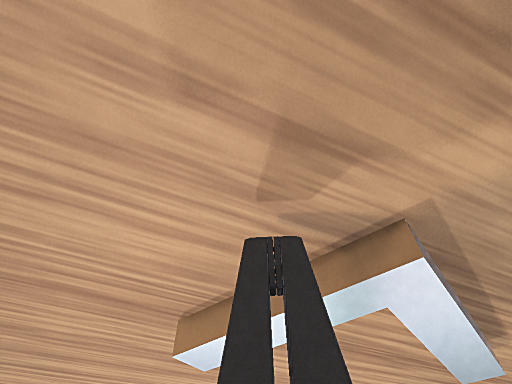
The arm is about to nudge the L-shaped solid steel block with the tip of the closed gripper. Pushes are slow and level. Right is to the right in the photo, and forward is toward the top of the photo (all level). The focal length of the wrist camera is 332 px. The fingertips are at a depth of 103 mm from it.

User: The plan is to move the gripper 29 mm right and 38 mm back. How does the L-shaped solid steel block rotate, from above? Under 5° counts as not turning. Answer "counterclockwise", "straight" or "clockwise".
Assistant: straight
